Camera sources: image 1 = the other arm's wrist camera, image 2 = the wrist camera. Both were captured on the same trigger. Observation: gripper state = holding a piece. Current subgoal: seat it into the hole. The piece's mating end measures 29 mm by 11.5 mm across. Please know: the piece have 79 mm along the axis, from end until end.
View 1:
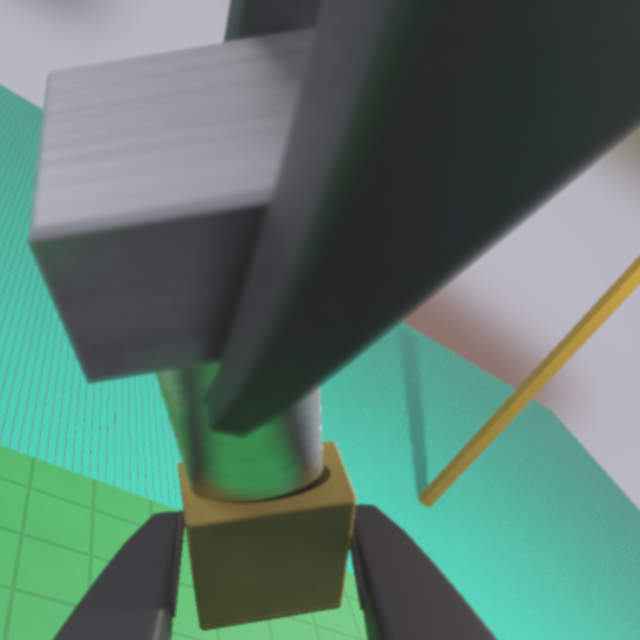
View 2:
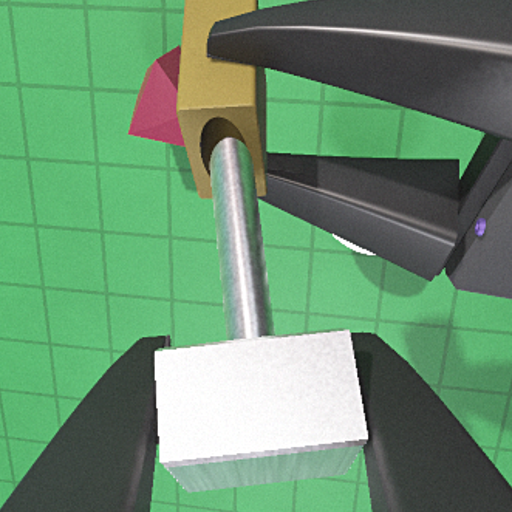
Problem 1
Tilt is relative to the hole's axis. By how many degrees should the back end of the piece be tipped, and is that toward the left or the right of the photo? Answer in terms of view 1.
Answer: 5.2°, toward the right.
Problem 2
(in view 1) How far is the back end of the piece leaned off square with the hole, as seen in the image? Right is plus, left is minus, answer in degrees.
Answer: -5.2°
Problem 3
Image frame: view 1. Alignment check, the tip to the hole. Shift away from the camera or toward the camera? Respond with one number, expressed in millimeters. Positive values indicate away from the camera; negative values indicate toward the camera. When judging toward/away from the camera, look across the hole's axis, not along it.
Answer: +1.8
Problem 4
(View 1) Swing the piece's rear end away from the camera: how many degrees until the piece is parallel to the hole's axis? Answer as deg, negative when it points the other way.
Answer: +7.1
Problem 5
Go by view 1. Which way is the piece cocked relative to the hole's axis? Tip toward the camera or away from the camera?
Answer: away
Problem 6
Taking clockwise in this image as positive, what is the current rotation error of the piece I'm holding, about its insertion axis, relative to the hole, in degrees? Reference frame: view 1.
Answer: +3.6°
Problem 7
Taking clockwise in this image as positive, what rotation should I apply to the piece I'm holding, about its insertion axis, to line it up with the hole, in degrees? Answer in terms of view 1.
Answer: -3.6°
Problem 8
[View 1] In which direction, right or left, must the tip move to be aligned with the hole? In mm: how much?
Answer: right, 1.7 mm
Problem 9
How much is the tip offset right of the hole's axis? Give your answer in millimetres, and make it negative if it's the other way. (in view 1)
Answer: -1.7
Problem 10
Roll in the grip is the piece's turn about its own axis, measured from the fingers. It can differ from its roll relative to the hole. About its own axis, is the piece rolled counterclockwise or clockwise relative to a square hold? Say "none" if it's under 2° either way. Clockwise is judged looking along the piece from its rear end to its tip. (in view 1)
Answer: none
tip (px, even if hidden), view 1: [257, 480]
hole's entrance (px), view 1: [264, 480]
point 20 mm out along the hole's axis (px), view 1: [264, 412]
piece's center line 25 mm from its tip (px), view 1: [243, 403]
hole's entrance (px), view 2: [225, 156]
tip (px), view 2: [231, 166]
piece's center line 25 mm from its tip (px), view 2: [241, 250]
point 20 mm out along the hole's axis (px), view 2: [222, 219]
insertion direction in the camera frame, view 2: [0.01, -0.87, 0.49]
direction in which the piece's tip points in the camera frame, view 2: [-0.11, -0.91, 0.40]
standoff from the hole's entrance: 1.8 mm
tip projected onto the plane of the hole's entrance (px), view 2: [231, 160]
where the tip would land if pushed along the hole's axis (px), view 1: [257, 486]
